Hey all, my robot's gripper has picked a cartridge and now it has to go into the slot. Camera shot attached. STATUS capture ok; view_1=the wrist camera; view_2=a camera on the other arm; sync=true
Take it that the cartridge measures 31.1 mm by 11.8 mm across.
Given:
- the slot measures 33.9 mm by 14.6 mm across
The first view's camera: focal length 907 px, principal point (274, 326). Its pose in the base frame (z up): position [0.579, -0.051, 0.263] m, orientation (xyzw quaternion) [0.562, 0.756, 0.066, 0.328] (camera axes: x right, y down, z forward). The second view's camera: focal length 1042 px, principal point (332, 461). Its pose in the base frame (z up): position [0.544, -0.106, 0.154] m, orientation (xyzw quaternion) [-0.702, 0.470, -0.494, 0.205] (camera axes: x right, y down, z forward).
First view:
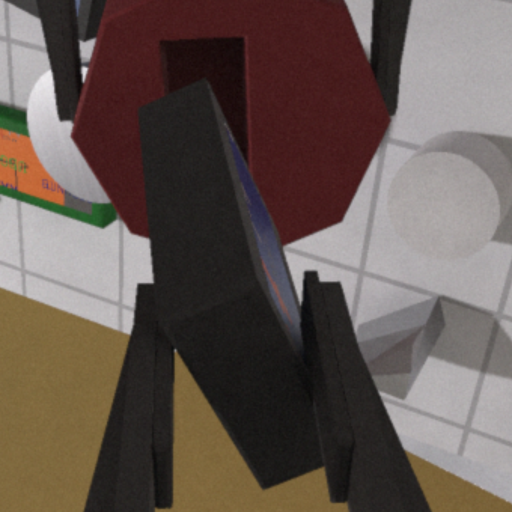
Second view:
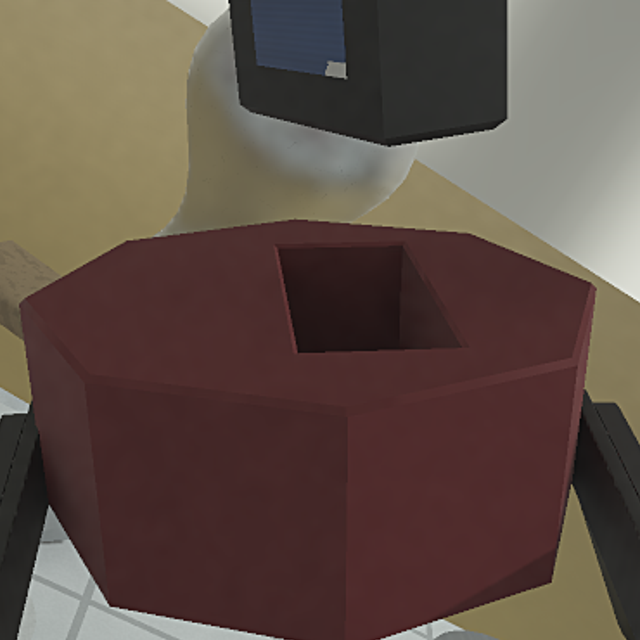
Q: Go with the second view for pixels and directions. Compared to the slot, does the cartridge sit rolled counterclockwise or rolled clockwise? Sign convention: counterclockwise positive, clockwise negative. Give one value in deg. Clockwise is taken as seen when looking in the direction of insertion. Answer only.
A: 21
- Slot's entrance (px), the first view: (208, 131)
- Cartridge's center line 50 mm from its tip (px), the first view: (251, 357)
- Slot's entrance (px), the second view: (358, 288)
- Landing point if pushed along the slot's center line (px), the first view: (209, 130)
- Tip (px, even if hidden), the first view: (211, 171)
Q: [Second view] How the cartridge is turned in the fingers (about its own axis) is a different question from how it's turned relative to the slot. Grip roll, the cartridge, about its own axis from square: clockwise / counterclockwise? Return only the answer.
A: Counterclockwise
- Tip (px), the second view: (359, 120)
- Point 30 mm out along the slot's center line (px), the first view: (212, 211)
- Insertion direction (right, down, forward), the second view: [0.00, 0.89, 0.46]
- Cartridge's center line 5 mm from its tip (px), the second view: (356, 63)
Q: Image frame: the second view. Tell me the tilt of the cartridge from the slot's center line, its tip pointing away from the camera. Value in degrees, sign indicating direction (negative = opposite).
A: -1
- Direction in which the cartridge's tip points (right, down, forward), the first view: [-0.16, -0.60, 0.79]
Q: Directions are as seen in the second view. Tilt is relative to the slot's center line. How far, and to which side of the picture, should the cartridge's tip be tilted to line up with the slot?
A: 4° to the left
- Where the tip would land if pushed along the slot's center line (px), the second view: (357, 289)
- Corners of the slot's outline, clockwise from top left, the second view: (277, 245), (402, 242), (464, 346), (298, 351)
